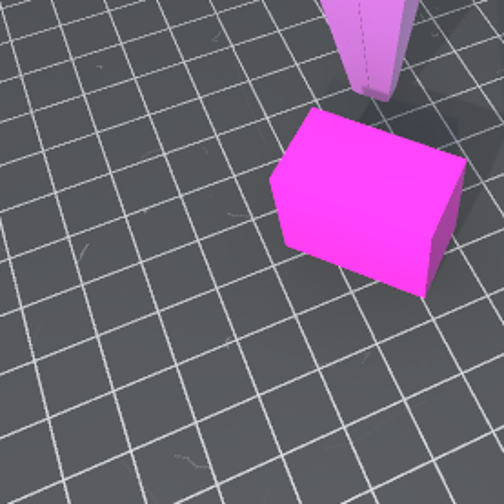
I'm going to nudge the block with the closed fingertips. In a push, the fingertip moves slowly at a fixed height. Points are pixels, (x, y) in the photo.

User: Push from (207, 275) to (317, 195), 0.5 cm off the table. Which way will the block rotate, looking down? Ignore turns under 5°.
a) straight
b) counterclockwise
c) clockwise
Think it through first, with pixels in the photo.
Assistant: In the photo, it goes mostly right.
The center of mass is at (370, 205). Projected to the push's height, it's at (370, 229).
The push's line passes above the center of mass.
Pushing right, above the center of mass, turns it clockwise.
Answer: c
